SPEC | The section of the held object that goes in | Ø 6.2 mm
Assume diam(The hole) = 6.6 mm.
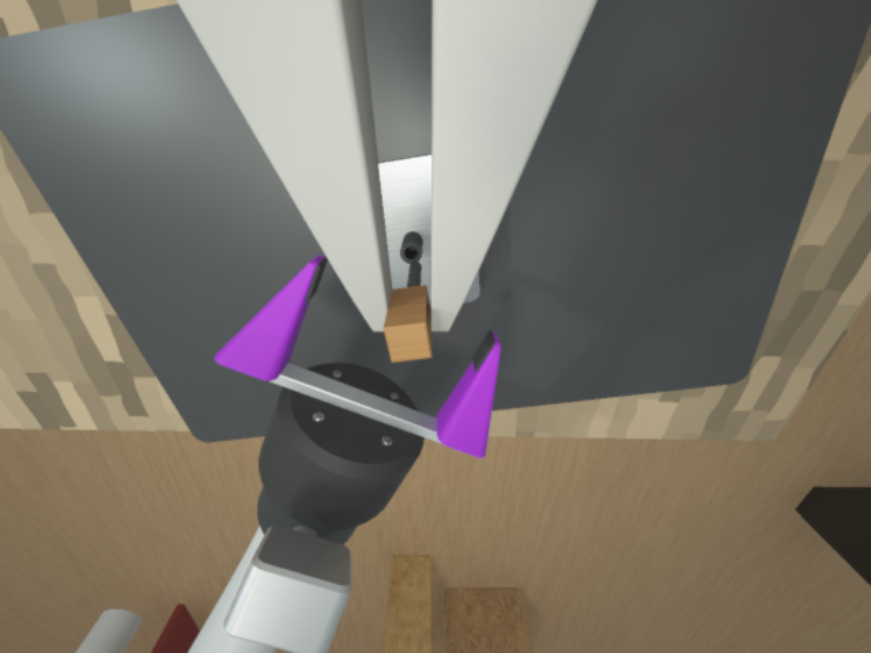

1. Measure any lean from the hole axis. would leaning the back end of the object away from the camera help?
no
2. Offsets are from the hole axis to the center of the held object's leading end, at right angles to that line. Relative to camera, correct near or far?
Near
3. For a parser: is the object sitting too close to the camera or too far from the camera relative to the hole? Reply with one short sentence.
It is too far from the camera.
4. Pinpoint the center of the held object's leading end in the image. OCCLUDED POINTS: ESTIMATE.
(415, 266)
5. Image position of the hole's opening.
(411, 253)
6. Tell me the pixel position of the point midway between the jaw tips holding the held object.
(411, 316)
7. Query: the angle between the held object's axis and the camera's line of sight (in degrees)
21
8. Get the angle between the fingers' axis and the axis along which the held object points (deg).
70
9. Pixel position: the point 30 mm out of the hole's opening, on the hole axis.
(407, 272)
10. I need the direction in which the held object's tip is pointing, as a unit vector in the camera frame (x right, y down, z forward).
[0.00, -0.51, 0.86]
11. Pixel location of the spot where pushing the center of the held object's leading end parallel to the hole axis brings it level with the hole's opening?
(415, 264)
